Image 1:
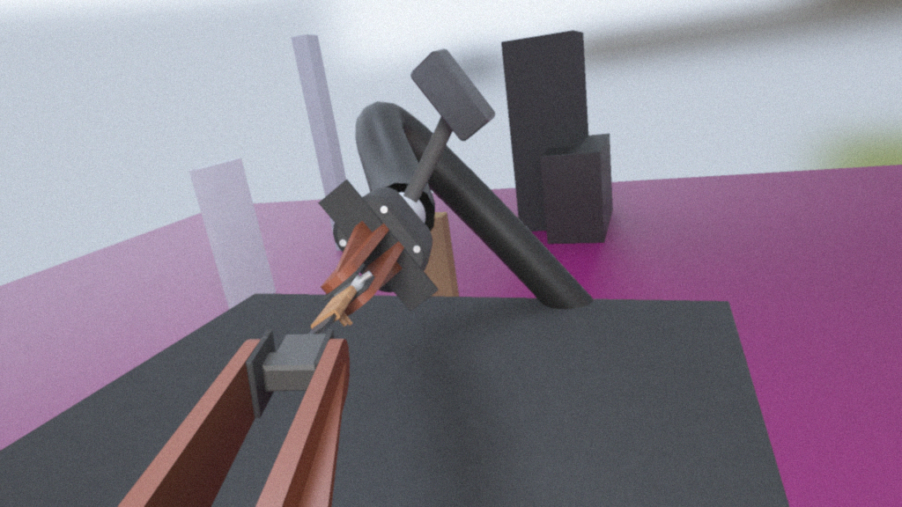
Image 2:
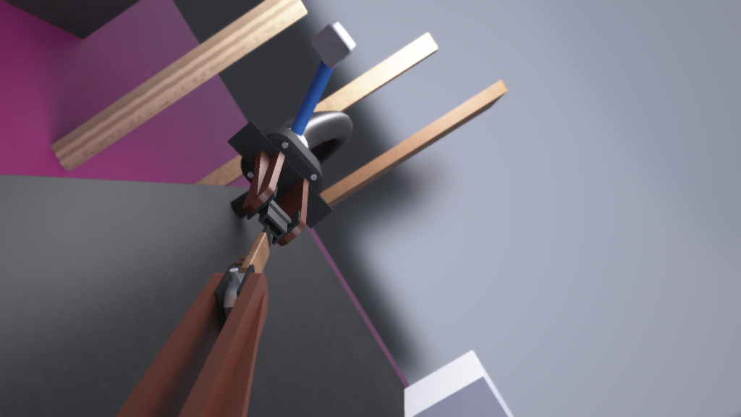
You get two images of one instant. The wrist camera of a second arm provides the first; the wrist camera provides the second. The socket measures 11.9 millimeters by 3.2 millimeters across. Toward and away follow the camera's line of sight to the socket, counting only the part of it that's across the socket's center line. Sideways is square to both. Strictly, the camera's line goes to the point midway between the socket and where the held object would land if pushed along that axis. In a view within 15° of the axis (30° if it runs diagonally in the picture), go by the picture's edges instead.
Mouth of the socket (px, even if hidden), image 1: (309, 341)
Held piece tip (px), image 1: (316, 333)
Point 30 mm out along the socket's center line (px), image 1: (325, 304)
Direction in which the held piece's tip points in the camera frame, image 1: [-0.02, 0.22, -0.98]
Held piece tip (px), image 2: (268, 233)
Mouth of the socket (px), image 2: (272, 226)
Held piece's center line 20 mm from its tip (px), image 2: (260, 250)
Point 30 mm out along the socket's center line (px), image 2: (269, 248)
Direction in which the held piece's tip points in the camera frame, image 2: [-0.02, -0.37, 0.93]
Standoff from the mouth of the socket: 8.3 mm
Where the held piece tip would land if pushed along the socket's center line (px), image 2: (269, 227)
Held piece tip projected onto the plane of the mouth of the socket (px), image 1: (311, 344)
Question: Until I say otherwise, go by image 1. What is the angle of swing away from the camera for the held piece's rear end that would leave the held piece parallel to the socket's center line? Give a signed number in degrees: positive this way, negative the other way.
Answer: -6
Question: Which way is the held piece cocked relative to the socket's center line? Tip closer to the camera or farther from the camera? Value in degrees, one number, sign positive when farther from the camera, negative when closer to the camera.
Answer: -6
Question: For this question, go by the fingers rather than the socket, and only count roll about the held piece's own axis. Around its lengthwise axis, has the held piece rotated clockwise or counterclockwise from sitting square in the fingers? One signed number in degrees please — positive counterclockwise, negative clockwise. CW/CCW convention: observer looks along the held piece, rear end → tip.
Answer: +3
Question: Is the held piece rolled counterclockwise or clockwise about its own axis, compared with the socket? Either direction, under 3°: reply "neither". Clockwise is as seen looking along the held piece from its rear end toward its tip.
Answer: Clockwise
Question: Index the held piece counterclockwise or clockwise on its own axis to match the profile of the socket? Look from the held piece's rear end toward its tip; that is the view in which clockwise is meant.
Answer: Counterclockwise
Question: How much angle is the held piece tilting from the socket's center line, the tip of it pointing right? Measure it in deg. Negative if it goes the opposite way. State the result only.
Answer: -6
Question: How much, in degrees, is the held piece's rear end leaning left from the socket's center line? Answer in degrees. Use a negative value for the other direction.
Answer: -6
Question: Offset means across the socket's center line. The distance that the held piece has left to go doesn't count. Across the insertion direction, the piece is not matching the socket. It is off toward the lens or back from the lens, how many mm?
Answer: Back from the lens, 0.9 mm.
